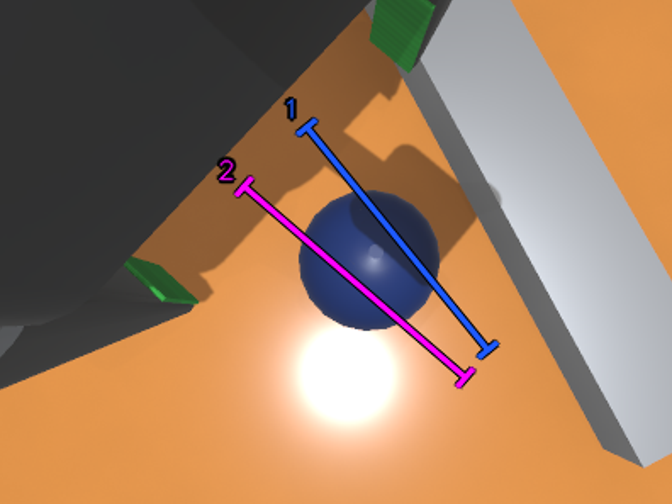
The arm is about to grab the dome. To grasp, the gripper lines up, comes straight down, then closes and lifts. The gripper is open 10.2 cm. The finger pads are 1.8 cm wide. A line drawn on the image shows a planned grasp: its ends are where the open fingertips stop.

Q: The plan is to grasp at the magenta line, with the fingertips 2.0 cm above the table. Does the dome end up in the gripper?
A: No
